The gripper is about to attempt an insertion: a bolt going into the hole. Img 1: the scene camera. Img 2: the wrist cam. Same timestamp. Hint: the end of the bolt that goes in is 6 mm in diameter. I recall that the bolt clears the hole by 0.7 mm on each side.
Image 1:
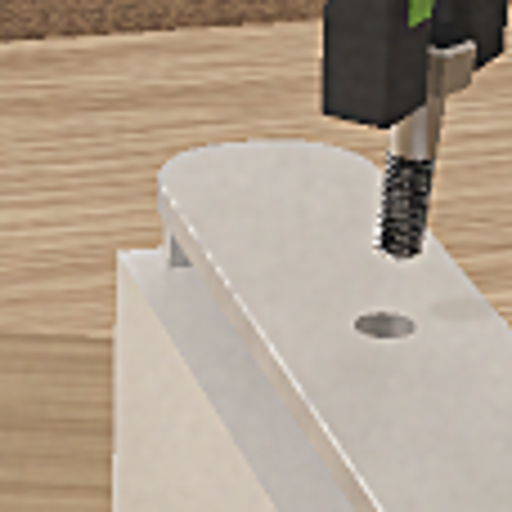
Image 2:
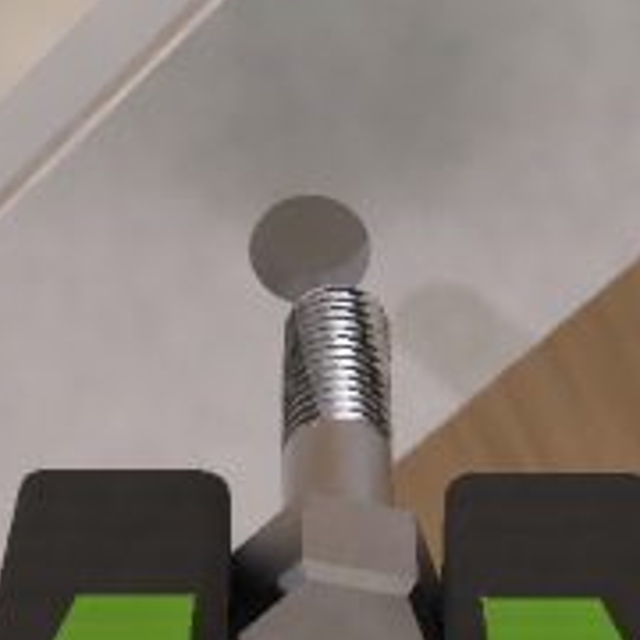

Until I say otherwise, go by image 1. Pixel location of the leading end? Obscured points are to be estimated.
(396, 249)

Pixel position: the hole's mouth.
(385, 325)

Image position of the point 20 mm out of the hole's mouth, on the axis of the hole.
(393, 168)

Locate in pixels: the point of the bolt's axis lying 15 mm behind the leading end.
(414, 133)

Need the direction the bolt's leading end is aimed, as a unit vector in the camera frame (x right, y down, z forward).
[-0.13, 0.89, 0.44]

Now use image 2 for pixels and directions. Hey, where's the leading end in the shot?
(337, 326)

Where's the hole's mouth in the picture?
(310, 251)

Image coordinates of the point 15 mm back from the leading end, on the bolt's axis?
(337, 487)

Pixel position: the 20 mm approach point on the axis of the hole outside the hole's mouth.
(307, 416)

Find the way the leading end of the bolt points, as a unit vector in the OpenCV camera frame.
[0.01, -0.59, 0.80]

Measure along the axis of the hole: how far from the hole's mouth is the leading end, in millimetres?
9.3 mm

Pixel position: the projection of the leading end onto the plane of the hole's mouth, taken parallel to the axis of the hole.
(336, 254)

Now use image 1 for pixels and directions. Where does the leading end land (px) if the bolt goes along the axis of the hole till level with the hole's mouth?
(393, 321)

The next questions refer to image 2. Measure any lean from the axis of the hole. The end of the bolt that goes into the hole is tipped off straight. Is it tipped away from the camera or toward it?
toward

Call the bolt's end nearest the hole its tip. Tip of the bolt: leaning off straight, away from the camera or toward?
Toward

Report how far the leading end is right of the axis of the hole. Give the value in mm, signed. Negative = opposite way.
1.6

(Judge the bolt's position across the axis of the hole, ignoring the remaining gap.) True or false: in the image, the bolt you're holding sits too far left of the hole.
False

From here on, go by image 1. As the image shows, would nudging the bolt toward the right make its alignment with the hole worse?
Yes

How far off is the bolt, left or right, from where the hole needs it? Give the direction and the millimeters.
0.9 mm right
